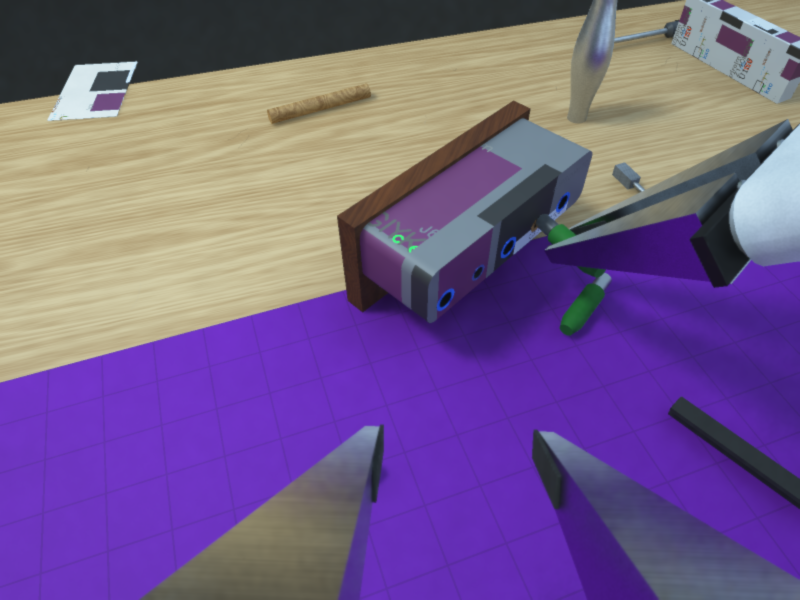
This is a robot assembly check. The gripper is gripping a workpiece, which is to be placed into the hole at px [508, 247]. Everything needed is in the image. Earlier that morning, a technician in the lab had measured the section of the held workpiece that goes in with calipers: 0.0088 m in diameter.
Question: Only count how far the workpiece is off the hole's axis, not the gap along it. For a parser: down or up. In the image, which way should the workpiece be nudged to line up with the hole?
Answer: down
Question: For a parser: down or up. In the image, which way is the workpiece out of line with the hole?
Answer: up
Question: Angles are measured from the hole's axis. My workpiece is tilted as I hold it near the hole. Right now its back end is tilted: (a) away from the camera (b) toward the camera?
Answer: b
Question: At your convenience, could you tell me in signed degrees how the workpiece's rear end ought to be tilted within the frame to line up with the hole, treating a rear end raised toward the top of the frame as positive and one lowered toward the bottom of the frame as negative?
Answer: +10°
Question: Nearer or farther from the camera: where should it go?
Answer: nearer
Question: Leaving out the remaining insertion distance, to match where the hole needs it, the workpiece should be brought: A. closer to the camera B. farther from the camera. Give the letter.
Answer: A
